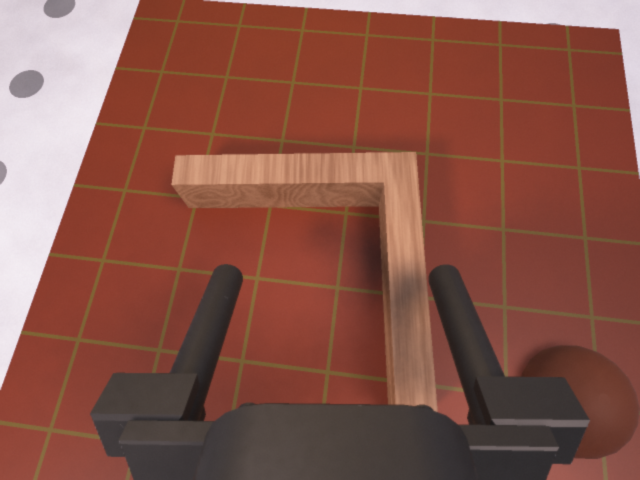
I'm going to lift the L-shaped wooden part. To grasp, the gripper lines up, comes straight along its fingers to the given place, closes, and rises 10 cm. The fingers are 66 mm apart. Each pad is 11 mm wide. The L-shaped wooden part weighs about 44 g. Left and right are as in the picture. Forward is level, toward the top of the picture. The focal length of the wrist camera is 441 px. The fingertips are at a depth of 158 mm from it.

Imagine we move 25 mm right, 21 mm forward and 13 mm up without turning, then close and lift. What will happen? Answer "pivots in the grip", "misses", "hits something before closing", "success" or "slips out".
misses

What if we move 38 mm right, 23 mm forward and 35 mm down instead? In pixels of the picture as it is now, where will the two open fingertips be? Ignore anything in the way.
[346, 247] and [494, 247]
